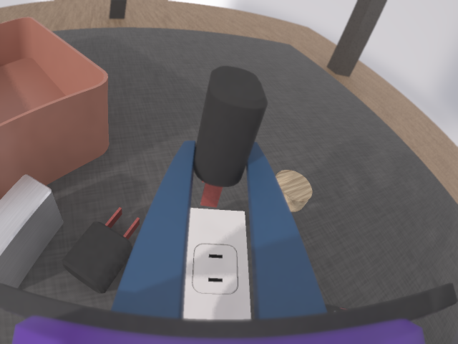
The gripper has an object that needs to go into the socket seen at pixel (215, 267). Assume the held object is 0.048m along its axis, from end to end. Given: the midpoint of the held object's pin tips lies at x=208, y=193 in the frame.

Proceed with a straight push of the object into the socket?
Not yet. Tilt the object's tail end 6 deg left and 5 deg toward the camera, pivoting on its tip. Move the object 7.6 mm right and 15.0 mm toward the camera. Then push it straight in.
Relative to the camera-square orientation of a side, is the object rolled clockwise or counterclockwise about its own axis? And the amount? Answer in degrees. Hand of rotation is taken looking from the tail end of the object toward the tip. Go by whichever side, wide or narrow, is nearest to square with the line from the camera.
Counterclockwise, 9 deg
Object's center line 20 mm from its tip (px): x=219, y=154
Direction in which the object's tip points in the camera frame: [-0.22, 0.74, 0.63]
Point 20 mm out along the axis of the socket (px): x=219, y=249
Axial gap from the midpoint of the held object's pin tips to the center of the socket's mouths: 36.9 mm
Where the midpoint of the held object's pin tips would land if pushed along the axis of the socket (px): x=204, y=239
